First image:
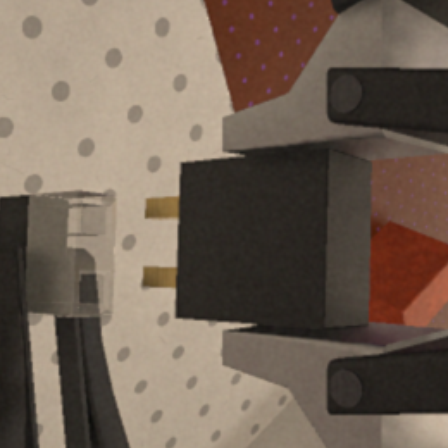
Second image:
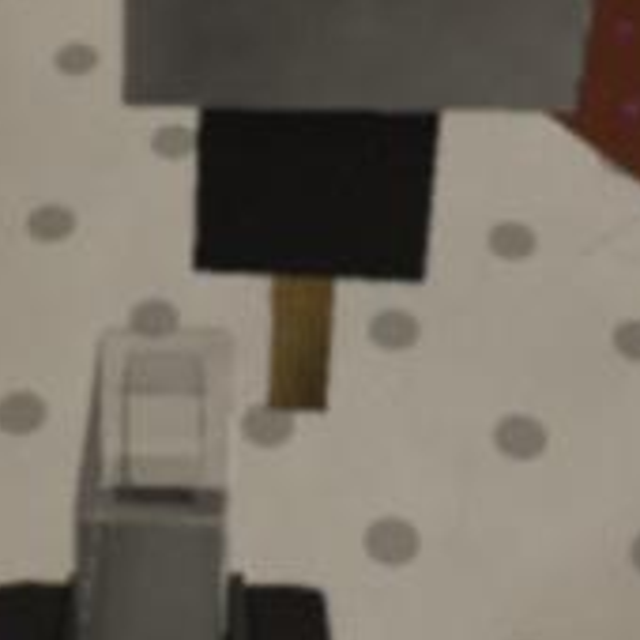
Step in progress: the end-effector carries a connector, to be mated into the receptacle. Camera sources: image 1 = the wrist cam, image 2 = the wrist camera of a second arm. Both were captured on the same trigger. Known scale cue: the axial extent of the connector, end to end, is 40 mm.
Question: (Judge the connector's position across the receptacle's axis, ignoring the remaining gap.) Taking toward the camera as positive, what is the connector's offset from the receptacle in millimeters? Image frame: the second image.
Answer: -2.2 mm
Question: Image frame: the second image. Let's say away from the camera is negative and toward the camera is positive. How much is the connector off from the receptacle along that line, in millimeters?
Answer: -2.2 mm
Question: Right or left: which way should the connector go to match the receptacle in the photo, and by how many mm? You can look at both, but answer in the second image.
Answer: Left, 8.8 mm
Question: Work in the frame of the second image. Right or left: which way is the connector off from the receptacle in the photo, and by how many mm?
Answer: Right, 8.8 mm
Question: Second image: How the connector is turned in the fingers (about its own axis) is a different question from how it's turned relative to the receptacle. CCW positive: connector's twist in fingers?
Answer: -3°
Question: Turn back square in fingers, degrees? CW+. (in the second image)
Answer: -3°
